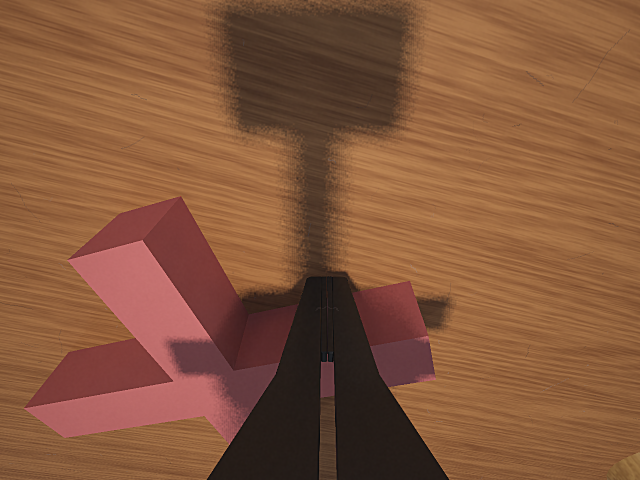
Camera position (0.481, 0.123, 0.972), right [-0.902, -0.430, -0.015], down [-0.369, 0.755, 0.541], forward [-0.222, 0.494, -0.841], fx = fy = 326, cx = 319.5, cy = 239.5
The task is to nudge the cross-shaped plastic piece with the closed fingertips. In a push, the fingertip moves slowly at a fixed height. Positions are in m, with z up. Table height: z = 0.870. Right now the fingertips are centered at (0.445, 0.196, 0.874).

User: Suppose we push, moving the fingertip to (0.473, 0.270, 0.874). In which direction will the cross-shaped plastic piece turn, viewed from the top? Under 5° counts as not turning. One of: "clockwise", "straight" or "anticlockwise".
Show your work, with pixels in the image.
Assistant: The push goes from (326, 280) to (206, 367).
In the image, it goes mostly left.
The center of mass is at (227, 363). Projected to the push's height, it's at (232, 345).
The push's line passes through the center of mass.
Pushing left, through the center of mass, slides it with almost no turn.
Answer: straight

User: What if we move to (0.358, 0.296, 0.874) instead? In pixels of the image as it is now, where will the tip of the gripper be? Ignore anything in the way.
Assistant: (383, 445)

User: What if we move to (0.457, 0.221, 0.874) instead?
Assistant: (274, 312)

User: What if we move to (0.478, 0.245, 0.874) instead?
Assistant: (210, 331)

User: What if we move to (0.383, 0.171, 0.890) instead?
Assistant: (515, 318)
